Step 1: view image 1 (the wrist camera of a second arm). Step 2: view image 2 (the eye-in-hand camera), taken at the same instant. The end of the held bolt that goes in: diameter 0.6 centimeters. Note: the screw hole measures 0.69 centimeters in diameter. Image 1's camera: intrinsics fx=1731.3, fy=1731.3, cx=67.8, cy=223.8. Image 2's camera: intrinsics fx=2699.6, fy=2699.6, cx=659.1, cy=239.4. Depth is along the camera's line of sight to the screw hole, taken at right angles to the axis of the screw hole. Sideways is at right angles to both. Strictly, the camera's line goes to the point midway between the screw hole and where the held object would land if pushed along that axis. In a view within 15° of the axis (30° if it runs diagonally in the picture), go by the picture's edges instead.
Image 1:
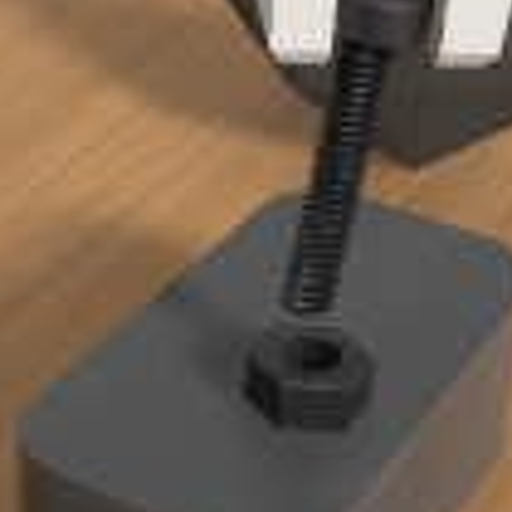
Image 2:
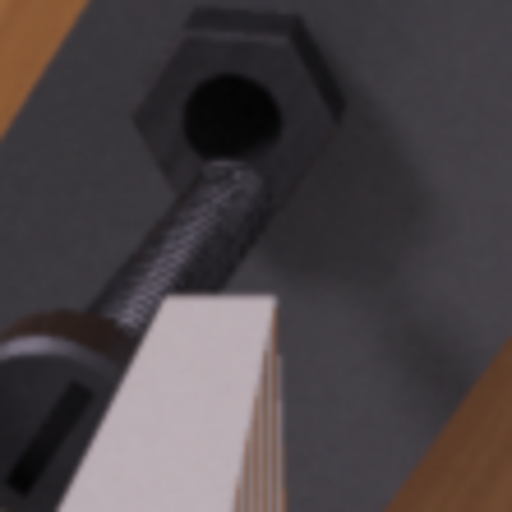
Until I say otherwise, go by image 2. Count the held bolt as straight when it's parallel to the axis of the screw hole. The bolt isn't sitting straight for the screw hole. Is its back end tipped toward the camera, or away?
Away

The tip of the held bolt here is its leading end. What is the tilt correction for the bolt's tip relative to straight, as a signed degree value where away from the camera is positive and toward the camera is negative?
+3°

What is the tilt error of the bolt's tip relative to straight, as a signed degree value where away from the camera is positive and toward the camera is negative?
-3°

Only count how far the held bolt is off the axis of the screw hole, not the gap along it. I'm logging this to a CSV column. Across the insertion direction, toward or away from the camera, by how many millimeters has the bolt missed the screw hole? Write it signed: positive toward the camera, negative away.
-3.7

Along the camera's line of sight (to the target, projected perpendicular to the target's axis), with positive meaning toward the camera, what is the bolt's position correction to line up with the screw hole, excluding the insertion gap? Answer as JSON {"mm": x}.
{"mm": 3.7}

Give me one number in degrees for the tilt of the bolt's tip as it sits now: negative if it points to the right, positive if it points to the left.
-5°

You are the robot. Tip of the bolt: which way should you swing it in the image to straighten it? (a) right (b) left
b

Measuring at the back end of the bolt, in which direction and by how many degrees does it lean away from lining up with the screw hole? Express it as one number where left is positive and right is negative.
+5°

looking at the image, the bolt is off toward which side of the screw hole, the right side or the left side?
the right side
